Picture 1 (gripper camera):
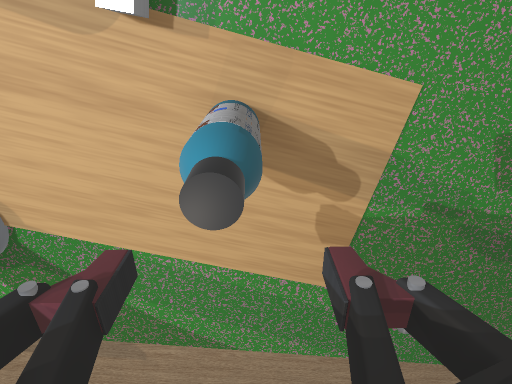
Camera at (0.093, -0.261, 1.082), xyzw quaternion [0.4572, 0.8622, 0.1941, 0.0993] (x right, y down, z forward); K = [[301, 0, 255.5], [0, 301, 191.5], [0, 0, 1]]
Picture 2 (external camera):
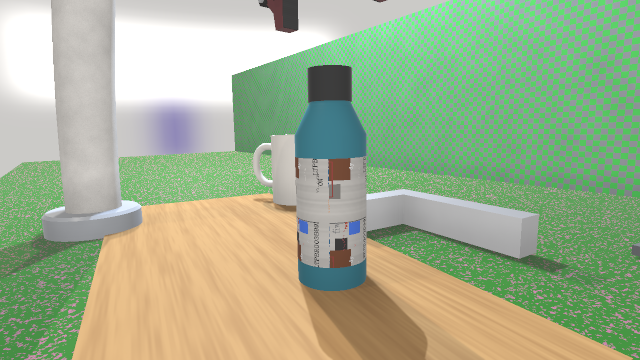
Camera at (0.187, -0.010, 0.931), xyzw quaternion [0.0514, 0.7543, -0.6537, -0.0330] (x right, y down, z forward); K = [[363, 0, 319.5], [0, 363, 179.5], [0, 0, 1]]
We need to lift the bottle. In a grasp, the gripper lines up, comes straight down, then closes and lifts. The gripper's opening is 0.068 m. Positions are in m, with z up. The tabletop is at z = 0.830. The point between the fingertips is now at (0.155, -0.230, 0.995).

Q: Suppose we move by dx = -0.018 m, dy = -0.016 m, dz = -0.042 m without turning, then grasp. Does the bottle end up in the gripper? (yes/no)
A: no
